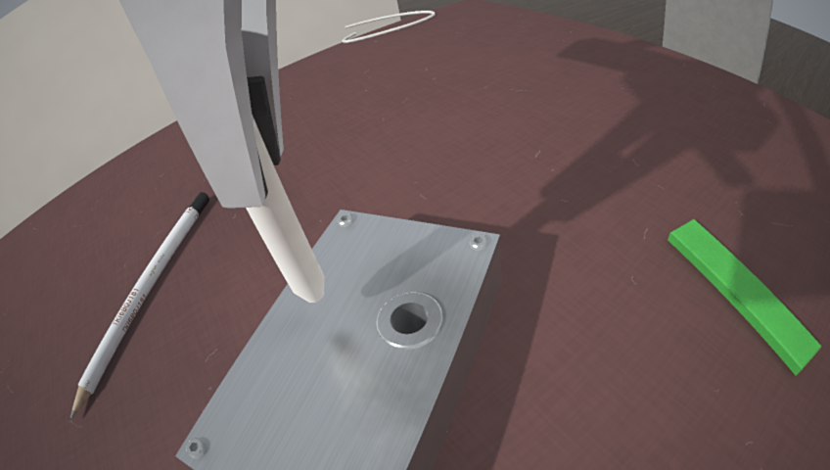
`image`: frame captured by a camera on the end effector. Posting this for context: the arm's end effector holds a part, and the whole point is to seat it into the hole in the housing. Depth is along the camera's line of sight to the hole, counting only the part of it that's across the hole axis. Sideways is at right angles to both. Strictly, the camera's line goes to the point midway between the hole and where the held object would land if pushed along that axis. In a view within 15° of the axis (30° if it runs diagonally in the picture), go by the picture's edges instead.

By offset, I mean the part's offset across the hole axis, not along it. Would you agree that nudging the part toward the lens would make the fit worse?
No
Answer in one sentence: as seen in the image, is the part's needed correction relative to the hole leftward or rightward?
Its needed correction is rightward.
